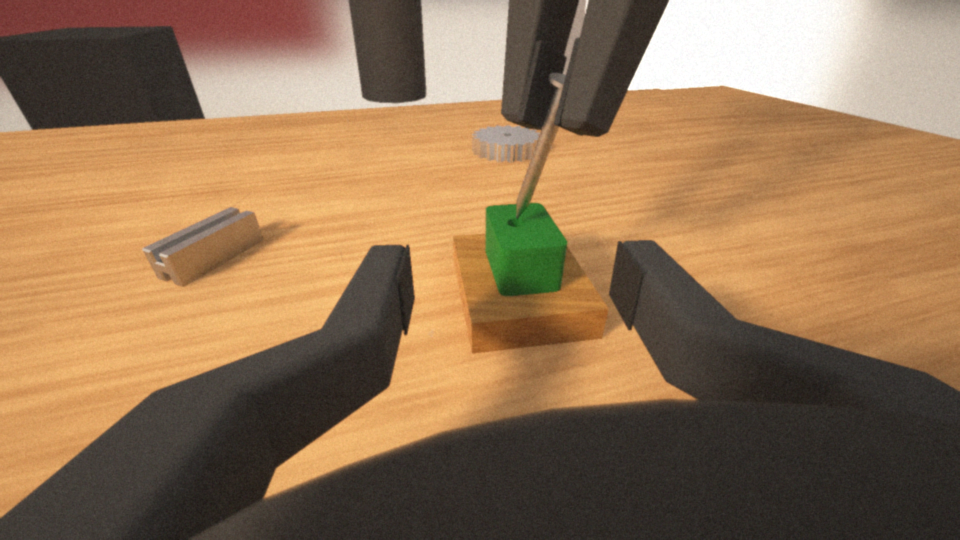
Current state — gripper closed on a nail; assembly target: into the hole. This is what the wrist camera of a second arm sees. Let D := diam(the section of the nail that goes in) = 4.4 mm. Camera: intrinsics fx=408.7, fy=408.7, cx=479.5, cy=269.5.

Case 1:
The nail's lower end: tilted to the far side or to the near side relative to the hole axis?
far side

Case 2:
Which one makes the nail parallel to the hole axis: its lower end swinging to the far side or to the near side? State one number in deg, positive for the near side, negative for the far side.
7

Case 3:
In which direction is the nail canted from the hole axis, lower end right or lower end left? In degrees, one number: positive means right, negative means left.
-14

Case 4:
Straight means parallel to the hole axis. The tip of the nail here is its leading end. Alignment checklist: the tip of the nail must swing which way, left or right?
right
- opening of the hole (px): (516, 222)
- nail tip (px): (517, 218)
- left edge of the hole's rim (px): (506, 222)
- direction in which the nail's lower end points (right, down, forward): [-0.23, 0.72, 0.66]
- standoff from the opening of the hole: 1.7 mm
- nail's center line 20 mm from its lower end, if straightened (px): (520, 157)
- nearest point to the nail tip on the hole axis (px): (516, 217)
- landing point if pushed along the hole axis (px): (516, 223)
